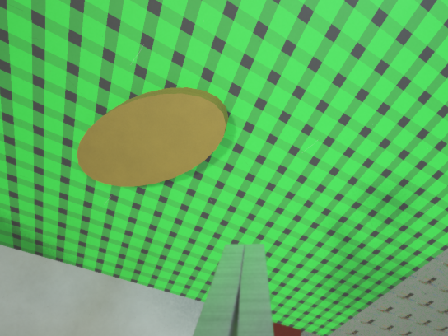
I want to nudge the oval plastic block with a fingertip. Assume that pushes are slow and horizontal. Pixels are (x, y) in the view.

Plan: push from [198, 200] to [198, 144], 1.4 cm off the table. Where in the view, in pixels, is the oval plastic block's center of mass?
[151, 141]

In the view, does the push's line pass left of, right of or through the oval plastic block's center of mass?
Right of it

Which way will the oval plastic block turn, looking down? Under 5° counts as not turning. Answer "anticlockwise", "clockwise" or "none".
anticlockwise
